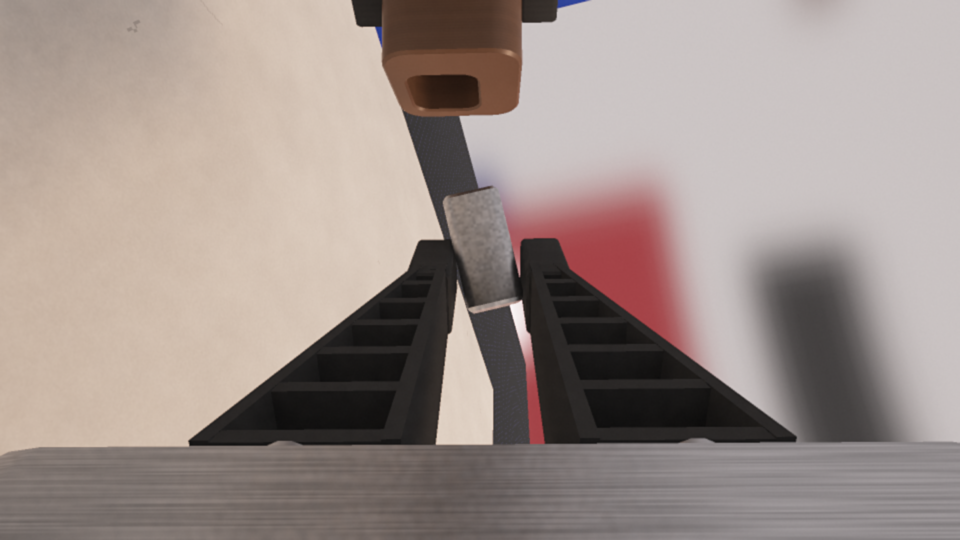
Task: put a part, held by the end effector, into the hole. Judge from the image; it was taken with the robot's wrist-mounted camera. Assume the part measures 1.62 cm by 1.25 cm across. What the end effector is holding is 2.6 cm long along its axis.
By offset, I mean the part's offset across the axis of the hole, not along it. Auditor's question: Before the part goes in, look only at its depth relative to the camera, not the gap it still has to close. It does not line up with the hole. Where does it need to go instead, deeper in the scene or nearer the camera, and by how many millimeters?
Deeper in the scene, 3 mm
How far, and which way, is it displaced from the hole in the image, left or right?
6 mm right
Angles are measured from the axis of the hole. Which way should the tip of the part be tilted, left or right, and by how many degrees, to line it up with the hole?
Right, 13 degrees
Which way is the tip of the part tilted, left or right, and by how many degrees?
Left, 13 degrees
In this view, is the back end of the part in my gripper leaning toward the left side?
No
